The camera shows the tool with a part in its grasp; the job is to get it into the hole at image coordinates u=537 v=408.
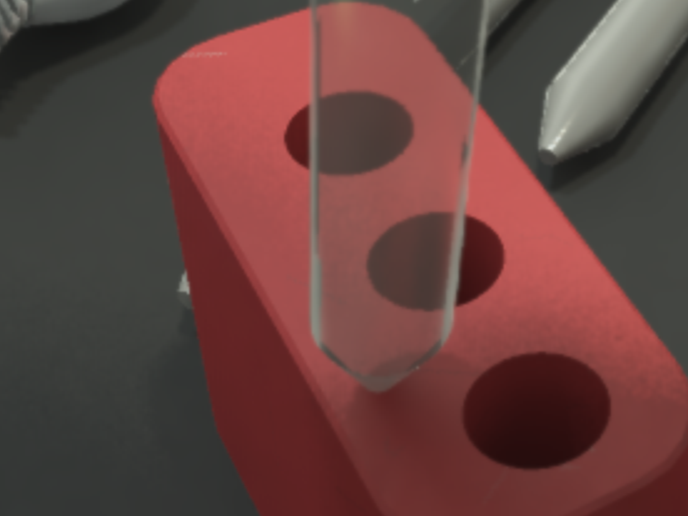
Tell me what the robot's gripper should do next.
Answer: Swing the part's top 5.2° left and 11.3° away from the camera, pivoting on its tip. Shift the part 1.35 cm right and 0.53 cm towards the camera. Then guide it straight in.

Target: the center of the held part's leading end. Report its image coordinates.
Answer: x=378, y=377

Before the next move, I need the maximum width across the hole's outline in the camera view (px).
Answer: 149

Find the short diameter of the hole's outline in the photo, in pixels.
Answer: 116

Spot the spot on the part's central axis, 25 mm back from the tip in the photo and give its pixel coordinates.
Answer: x=387, y=218

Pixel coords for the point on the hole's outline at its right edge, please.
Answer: x=610, y=400

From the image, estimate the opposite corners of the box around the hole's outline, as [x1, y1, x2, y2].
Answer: [462, 352, 610, 469]

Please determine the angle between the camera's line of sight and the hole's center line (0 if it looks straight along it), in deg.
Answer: 39.2

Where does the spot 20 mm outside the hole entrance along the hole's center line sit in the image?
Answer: x=532, y=250

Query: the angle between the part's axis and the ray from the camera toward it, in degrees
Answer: 29.4

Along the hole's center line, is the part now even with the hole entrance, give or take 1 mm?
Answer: Yes

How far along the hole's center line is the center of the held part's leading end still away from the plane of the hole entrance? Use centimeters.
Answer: 0.04 cm

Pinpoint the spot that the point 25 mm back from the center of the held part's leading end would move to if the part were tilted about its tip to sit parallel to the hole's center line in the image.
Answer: x=357, y=173

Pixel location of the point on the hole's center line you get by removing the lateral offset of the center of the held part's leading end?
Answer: x=536, y=405
